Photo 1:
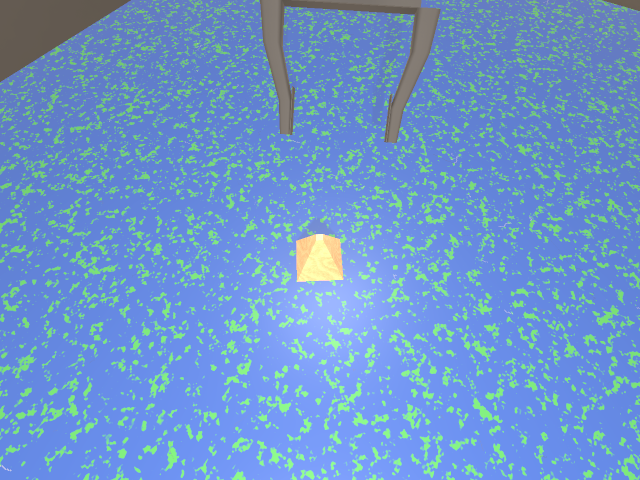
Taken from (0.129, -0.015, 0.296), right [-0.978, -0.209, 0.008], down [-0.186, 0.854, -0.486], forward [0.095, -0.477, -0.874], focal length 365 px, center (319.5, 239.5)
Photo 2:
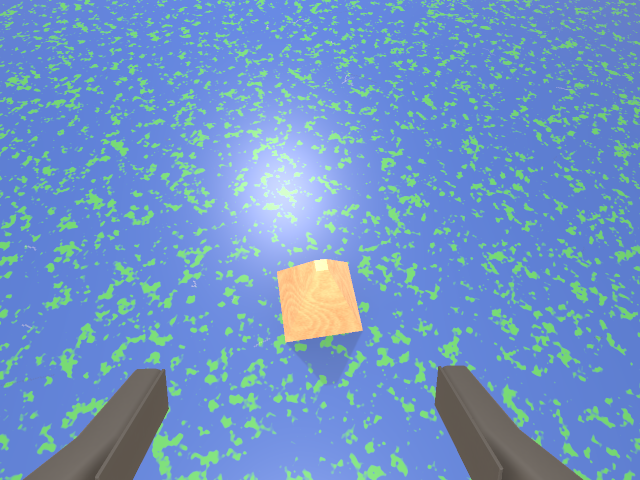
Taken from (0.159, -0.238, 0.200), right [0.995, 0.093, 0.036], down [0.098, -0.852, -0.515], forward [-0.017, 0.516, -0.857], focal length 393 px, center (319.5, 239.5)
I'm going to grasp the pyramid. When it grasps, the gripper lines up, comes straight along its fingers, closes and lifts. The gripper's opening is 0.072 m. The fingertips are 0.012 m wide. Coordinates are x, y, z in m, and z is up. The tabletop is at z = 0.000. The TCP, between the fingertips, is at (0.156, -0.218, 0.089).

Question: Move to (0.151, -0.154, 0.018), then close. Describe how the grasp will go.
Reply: It's held firmly, and lifts cleanly.
